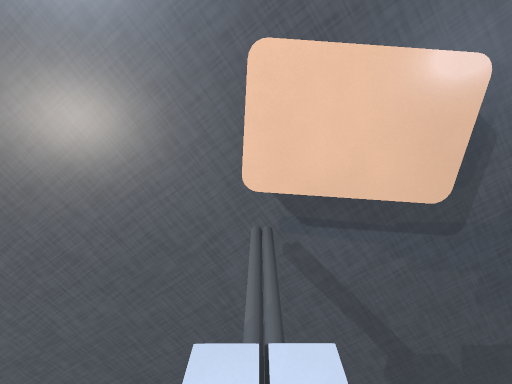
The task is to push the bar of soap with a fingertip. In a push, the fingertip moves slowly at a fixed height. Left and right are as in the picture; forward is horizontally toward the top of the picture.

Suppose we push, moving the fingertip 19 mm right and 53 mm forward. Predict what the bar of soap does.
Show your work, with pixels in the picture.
The push goes from (262, 234) to (305, 132).
In the picture, it goes mostly up.
The center of mass is at (346, 126).
The push's line passes left of the center of mass.
Pushing up, left of the center of mass, turns it clockwise.
Answer: It slides, and turns clockwise by about 20° (seen from above).

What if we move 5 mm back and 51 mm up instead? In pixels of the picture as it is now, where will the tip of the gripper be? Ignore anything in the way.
(263, 322)
